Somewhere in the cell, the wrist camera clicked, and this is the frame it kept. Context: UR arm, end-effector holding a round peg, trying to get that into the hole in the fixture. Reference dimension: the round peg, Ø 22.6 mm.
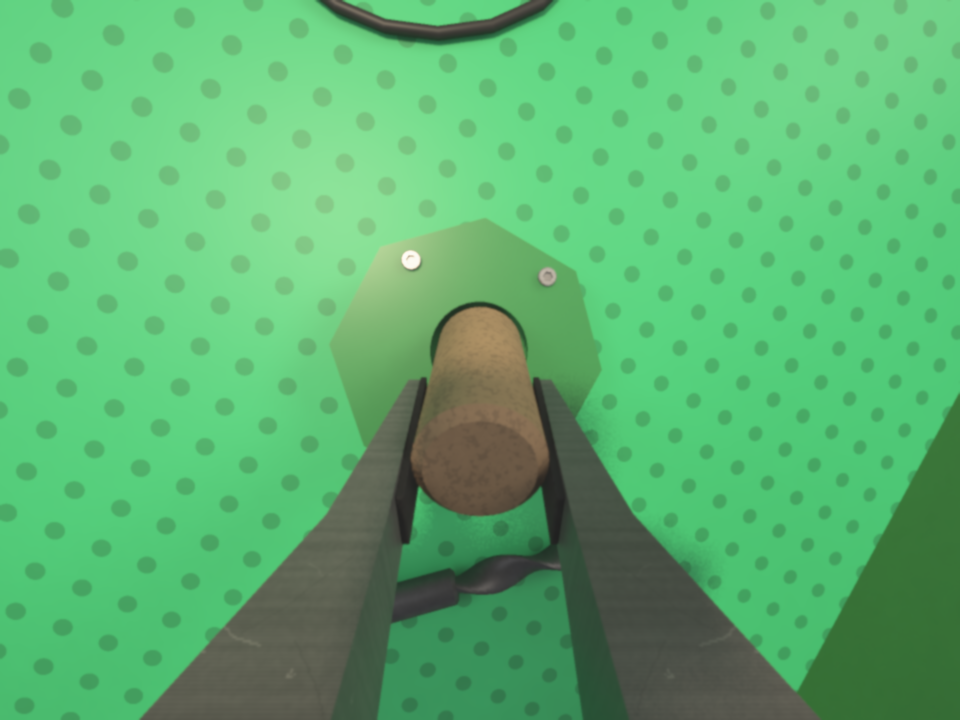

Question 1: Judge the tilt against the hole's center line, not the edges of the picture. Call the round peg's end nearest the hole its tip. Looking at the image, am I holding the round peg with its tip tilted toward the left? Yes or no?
No
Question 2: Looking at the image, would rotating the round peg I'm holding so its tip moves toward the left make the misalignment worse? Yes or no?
No
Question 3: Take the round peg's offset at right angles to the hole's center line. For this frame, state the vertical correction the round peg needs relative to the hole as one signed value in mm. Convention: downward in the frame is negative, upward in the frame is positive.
-2.2 mm
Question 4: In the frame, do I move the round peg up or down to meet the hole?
down
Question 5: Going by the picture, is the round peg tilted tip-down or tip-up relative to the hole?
tip-up
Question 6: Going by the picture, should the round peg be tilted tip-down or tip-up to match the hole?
tip-down
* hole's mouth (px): (479, 351)
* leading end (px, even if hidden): (480, 344)
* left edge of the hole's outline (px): (429, 351)
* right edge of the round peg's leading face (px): (513, 345)
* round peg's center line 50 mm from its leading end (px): (480, 451)
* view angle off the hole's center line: 8.0 degrees
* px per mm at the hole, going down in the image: 3.5
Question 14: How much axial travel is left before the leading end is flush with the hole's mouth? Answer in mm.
Hard to tell when looking along the axis: about 0 to 11 mm. A look from the side would help.
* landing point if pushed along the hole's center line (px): (478, 343)
